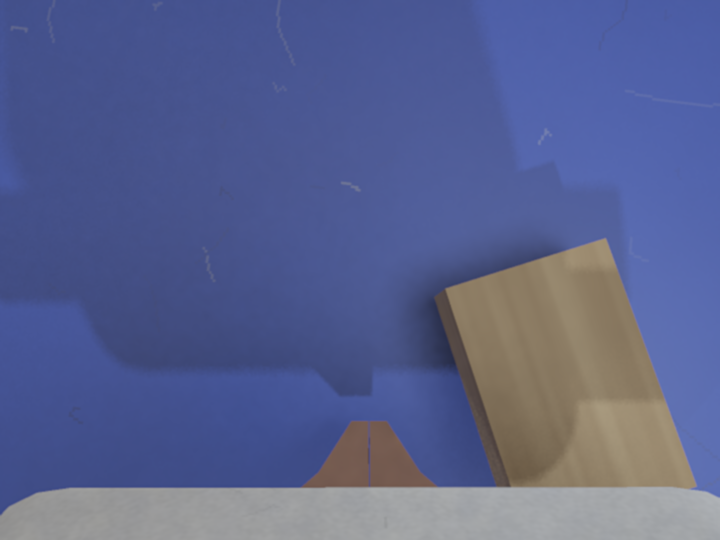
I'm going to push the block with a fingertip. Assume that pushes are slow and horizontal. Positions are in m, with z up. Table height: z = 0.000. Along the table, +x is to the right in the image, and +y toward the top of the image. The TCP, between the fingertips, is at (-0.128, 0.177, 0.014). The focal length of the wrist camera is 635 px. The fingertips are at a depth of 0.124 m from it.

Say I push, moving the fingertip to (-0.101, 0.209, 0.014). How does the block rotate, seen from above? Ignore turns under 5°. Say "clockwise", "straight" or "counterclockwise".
clockwise
